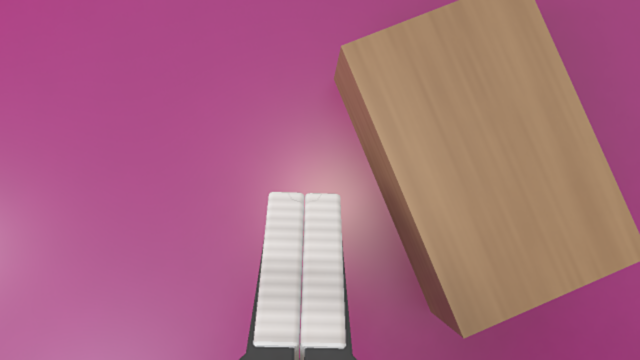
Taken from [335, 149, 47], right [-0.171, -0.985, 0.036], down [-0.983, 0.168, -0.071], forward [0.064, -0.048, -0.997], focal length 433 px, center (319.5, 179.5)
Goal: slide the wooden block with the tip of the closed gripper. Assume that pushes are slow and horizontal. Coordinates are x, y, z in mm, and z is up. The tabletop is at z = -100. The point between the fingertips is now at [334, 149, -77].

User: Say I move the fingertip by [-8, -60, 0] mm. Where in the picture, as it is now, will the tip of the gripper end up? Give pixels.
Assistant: [513, 206]

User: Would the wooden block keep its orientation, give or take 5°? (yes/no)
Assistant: no

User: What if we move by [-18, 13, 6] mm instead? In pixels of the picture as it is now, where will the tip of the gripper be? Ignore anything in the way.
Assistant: [267, 290]
